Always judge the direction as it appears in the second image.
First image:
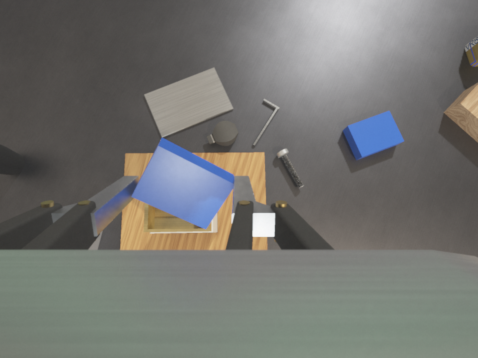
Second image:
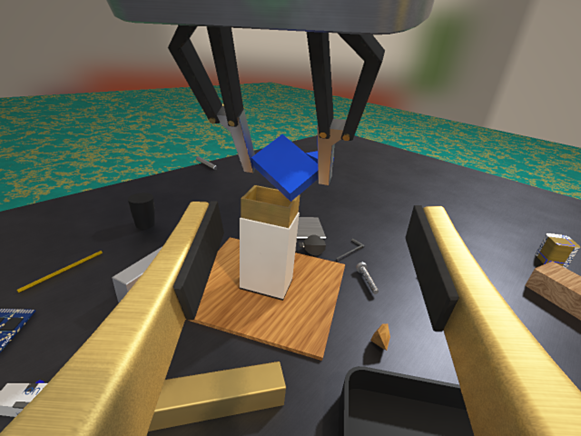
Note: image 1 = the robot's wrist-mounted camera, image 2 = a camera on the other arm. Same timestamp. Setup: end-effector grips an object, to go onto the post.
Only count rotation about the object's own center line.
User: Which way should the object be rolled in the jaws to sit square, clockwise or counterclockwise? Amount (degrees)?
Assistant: counterclockwise, 31.7 deg
